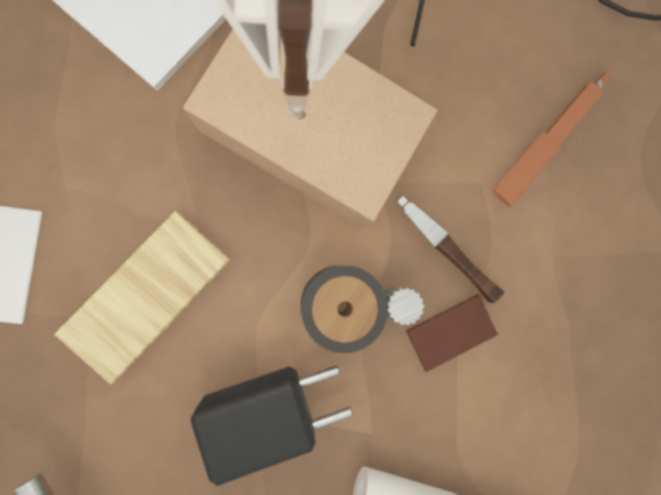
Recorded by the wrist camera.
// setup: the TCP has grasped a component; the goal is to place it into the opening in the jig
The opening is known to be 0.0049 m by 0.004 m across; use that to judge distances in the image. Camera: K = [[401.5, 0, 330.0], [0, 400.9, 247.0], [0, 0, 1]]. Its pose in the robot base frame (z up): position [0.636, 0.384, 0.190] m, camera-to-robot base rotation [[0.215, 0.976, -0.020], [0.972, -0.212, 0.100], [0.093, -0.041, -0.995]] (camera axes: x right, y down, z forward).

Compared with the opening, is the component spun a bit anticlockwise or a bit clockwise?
anticlockwise

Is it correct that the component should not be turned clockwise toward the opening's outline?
No

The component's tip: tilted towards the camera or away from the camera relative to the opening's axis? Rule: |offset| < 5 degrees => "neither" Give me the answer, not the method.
neither

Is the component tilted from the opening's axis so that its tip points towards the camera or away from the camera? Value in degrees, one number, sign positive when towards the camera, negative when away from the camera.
-2

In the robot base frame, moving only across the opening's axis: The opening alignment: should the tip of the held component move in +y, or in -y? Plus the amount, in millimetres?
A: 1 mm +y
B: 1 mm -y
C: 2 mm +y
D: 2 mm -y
C

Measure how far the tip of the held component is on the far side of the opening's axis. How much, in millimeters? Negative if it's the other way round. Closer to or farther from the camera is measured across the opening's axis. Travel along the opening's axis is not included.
-3

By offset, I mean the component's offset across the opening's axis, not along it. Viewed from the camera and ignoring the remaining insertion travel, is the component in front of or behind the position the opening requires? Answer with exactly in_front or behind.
in_front

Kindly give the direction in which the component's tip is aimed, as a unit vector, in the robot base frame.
[-0.03, 0.02, -1.00]

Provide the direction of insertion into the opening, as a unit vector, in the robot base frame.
[0.00, 0.00, -1.00]

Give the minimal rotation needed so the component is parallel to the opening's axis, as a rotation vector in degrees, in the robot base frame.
[-1, -2, 0]

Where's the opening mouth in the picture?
[300, 113]

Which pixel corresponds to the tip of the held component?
[297, 113]

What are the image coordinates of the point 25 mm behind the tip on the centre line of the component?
[296, 86]

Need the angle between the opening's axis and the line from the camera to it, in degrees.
21

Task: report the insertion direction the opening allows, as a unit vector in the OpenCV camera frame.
[-0.09, 0.04, 0.99]

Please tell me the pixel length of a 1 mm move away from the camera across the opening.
2.4

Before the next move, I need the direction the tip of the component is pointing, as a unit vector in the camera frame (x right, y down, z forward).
[-0.08, 0.01, 1.00]

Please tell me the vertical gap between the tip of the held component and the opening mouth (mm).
9

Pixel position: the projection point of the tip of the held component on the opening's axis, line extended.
[300, 104]

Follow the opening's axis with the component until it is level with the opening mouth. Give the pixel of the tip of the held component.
[296, 121]
